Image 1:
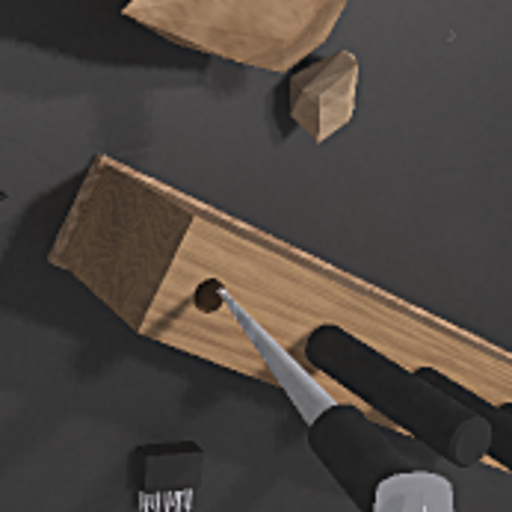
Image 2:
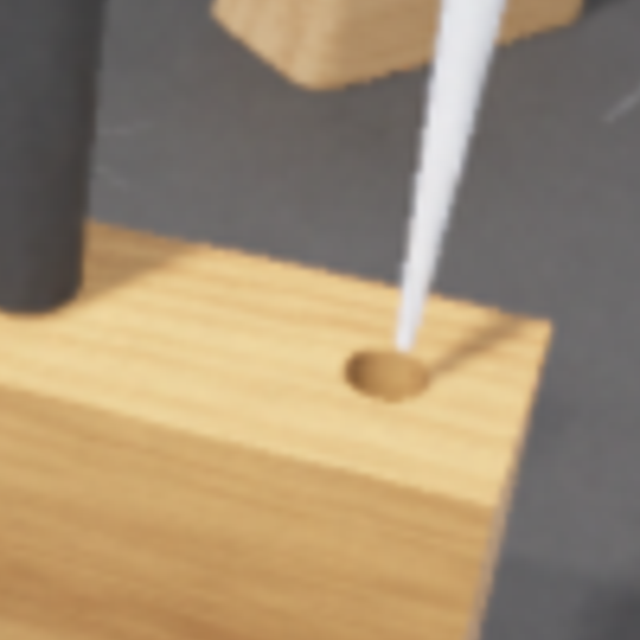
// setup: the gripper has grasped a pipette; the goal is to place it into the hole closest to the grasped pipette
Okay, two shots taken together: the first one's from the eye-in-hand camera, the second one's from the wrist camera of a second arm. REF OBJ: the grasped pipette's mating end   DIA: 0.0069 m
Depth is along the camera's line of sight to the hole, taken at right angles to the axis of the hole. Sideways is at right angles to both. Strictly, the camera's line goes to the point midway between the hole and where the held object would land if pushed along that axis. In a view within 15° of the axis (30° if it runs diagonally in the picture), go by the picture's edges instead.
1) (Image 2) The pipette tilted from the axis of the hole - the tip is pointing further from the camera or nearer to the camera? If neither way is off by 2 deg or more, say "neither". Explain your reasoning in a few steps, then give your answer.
Tip at (404, 345)
20 mm back along its center line: (446, 136)
If it were straight, that would be at (440, 152)
The difference has a component of 19.5 px further from the camera
At about 6.26 px/mm, that's 19.5 / 6.26 = 3.1 mm
Its rear end leans asin(3.1 / 20) = 9° that way, so its tip points nearer to the camera
Answer: nearer

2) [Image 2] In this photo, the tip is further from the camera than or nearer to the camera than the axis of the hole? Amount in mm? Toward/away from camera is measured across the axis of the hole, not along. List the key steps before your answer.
Image 2: tip at (404, 345), hole at (386, 374)
Image 1: tip at (220, 291), hole at (209, 295)
Let g be the gap along the axis, d the offset away from image 2's camera, and s the offset to the right in image 2
s ≈ 1.0 mm
In image 2 it looks 2.8 mm out along the axis: 0.81 g + 0.59 d = 2.8
In image 1 it looks -2.3 mm across the axis (down is positive): 0.96 d + 0.29 s = -2.3
Solving: g = 5.4 mm, d = -2.7 mm
Answer: nearer, 2.7 mm
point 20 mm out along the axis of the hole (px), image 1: (250, 325)
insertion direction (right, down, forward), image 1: [-0.57, -0.35, 0.74]
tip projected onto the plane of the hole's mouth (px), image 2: (394, 394)
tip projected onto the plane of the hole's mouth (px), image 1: (210, 283)
